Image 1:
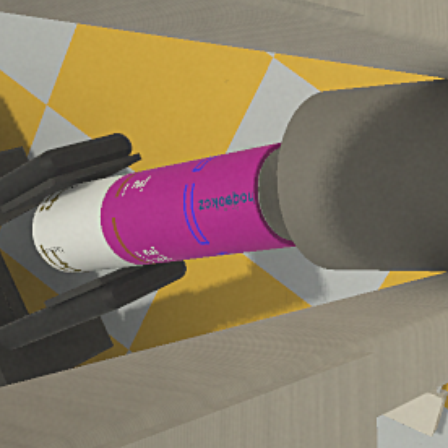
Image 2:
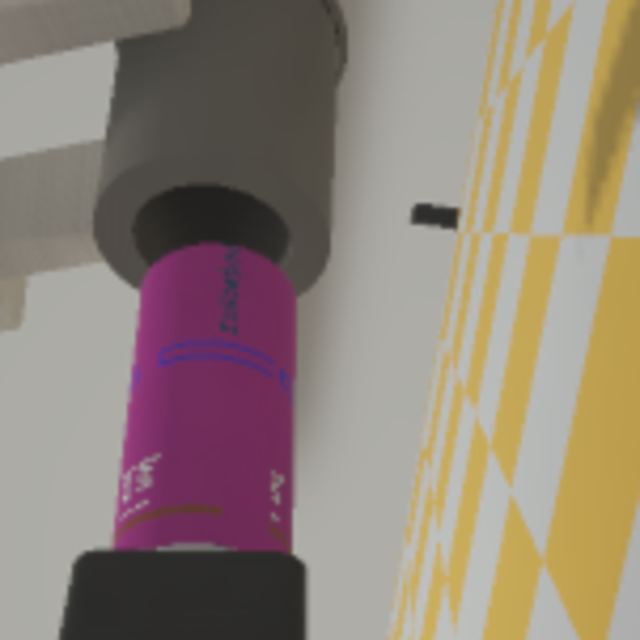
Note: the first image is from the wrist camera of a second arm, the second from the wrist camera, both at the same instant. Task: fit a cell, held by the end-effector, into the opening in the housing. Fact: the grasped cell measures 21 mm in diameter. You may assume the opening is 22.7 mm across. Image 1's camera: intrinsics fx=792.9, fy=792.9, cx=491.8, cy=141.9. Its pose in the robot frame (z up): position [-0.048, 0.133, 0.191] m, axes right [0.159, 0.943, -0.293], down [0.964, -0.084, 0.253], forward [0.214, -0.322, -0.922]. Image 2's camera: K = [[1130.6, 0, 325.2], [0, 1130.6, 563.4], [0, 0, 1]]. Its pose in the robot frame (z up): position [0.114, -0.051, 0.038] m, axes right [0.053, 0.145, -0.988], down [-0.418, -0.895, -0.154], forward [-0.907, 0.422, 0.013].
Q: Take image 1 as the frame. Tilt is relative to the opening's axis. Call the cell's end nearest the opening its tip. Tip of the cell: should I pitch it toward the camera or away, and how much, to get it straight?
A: Away, 3°
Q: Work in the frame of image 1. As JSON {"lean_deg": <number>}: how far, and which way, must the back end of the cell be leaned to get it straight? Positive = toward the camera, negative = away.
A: {"lean_deg": 3}
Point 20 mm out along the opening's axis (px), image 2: (201, 358)
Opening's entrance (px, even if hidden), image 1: (336, 179)
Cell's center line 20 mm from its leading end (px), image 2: (211, 417)
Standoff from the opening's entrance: 12.6 mm
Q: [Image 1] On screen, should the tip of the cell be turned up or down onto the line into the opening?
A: down
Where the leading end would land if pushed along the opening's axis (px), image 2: (225, 227)
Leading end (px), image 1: (293, 193)
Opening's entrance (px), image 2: (212, 241)
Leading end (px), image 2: (219, 300)
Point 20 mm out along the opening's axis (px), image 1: (254, 183)
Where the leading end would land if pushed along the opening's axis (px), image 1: (345, 191)
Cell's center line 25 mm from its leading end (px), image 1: (205, 207)
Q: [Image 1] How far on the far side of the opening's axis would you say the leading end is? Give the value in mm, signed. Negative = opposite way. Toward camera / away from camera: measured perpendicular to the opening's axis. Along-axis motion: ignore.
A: 2.8
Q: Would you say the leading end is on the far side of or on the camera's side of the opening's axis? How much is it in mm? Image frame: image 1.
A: 2.8 mm to the far side
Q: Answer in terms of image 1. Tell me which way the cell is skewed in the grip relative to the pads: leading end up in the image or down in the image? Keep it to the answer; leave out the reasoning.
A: Down
